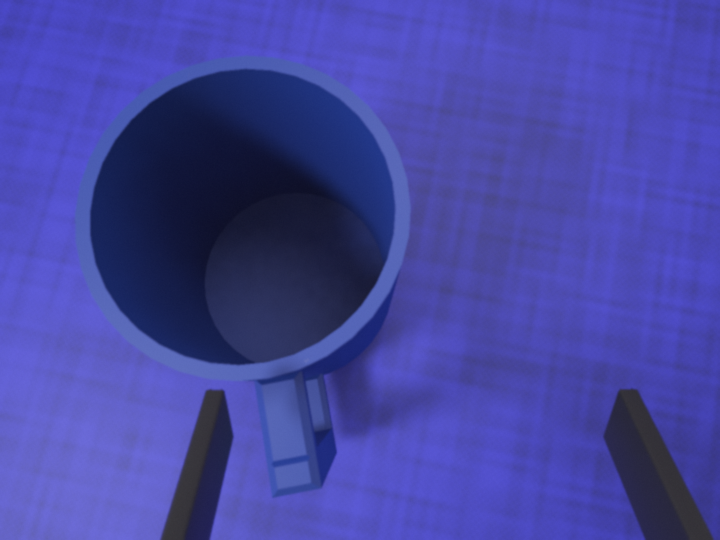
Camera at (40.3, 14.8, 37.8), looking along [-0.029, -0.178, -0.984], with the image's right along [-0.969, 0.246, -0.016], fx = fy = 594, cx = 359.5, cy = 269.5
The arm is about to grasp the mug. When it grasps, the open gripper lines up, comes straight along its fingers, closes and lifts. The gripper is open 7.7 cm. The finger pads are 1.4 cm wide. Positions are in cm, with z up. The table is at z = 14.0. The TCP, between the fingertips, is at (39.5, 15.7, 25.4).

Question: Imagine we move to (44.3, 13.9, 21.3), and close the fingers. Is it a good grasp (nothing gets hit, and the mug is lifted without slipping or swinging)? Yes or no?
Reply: Yes
